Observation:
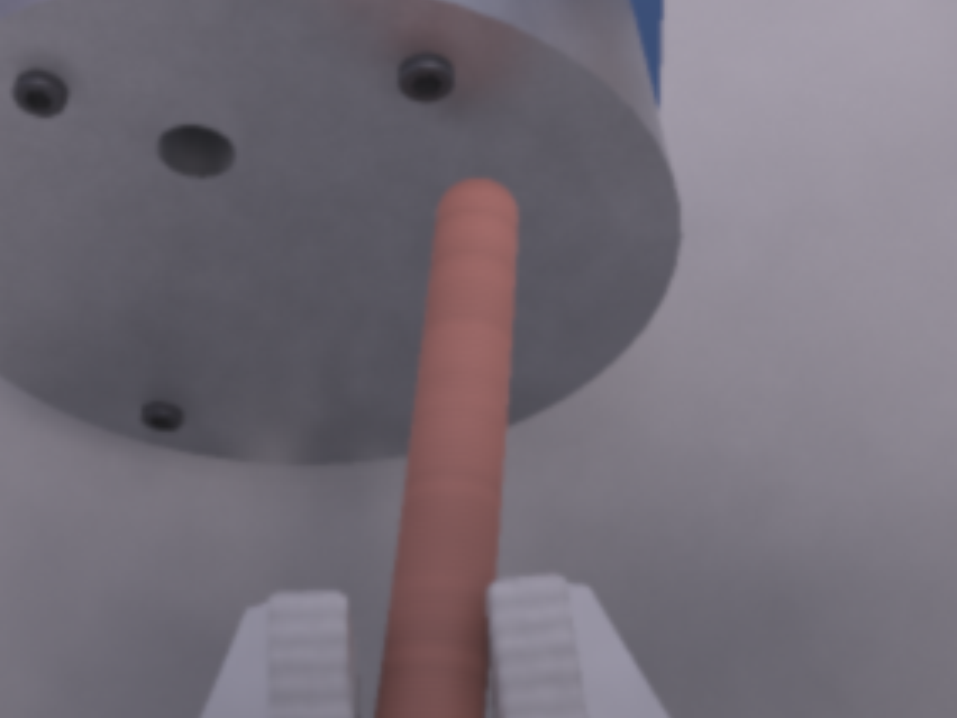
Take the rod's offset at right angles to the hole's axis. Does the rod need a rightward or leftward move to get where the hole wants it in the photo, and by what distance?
Leftward, 23.3 mm

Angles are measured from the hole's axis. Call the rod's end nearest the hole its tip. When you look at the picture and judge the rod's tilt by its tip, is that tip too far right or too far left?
The tip is too far right.

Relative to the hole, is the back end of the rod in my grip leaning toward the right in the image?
No

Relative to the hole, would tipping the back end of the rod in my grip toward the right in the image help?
Yes

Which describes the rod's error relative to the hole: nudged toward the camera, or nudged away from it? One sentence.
It's nudged toward the camera.

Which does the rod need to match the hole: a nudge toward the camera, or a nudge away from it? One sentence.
It needs a nudge away from the camera.

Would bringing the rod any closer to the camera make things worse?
Yes
